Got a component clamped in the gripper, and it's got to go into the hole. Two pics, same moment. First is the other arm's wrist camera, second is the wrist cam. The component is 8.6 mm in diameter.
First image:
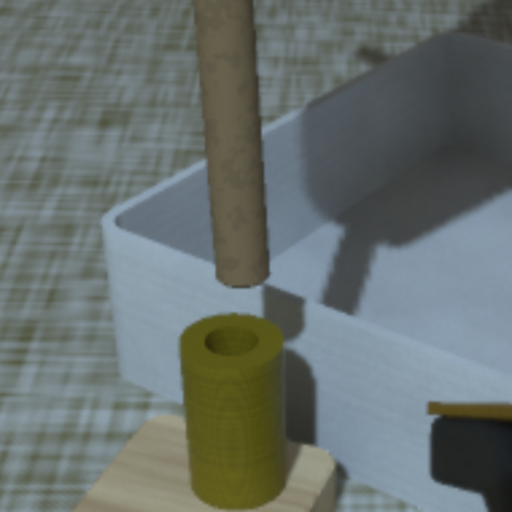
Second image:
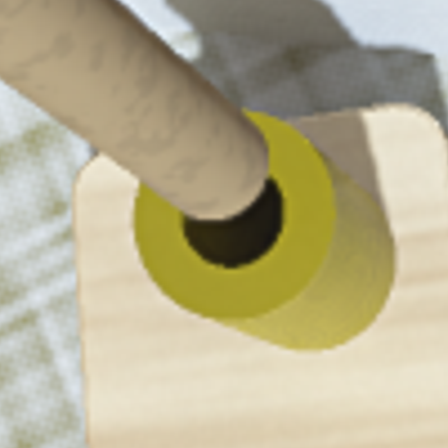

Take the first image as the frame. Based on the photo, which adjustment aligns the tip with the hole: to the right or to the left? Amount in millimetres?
left, 2.4 mm

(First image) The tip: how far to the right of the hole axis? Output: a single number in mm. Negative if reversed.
2.4

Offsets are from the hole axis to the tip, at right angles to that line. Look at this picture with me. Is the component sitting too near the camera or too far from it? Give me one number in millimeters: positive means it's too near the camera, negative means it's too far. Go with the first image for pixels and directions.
-0.6 mm

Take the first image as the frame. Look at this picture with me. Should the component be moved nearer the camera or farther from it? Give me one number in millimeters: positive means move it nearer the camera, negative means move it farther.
+0.6 mm

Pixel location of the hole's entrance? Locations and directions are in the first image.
[231, 340]

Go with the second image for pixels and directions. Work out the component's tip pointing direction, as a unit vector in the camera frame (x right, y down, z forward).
[0.32, 0.43, 0.85]

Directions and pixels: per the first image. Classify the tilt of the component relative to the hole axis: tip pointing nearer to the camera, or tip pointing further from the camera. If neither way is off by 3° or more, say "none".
nearer

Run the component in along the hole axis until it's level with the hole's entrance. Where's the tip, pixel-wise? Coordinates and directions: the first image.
[246, 338]

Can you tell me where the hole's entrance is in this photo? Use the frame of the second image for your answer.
[232, 213]

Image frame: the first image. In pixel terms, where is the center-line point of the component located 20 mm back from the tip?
[234, 157]

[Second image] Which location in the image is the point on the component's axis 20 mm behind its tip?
[117, 84]

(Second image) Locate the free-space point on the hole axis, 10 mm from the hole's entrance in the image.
[200, 193]

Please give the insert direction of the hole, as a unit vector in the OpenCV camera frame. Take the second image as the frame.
[0.23, 0.34, 0.91]

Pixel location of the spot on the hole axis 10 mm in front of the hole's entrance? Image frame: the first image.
[228, 288]

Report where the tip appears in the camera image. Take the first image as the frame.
[243, 279]

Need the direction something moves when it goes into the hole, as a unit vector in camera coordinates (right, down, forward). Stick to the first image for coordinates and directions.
[-0.06, 0.80, 0.59]

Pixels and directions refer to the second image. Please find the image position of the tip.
[218, 166]

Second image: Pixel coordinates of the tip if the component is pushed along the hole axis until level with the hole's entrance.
[253, 190]
